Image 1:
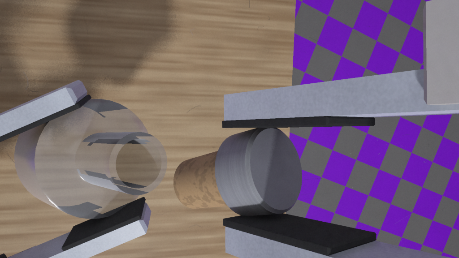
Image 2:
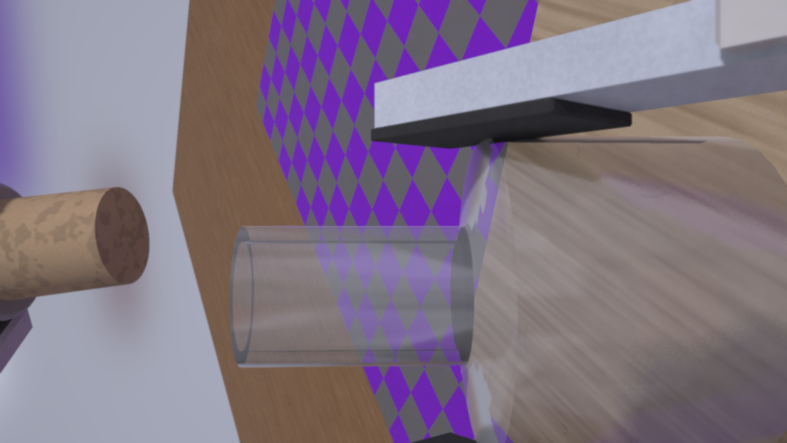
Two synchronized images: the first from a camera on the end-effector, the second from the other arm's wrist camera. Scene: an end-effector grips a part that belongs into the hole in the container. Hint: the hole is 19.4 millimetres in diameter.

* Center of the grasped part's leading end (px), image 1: [193, 183]
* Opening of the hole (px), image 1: [139, 163]
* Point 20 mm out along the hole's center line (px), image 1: [165, 166]
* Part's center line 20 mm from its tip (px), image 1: [232, 176]
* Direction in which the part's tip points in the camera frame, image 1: [-0.70, 0.21, 0.68]
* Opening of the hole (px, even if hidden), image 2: [243, 296]
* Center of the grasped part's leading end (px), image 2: [124, 235]
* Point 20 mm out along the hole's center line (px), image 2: [127, 296]
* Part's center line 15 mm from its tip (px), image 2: [50, 244]
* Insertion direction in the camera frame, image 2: [1.00, 0.00, 0.05]
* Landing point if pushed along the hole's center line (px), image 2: [248, 235]
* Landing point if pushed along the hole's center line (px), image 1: [162, 178]
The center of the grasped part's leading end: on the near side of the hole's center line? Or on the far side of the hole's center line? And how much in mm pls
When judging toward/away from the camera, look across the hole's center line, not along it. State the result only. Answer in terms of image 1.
Far side, 11 mm
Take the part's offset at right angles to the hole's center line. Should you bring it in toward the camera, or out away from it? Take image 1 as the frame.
In toward the camera
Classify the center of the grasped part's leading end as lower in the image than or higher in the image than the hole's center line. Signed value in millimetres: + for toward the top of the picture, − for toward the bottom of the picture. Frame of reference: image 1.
-4
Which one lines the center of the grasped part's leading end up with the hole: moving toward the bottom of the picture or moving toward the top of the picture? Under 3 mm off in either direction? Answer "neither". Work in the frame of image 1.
Up
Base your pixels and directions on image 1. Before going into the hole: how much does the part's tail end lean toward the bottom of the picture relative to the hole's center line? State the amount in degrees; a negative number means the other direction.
-13
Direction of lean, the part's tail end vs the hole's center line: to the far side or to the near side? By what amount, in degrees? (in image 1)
Far side, 5°
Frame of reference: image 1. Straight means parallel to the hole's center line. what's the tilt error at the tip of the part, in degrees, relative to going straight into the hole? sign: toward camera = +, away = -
+5°
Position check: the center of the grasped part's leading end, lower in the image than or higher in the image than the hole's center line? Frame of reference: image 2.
Higher
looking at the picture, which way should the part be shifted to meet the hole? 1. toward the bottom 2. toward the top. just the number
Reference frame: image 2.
1
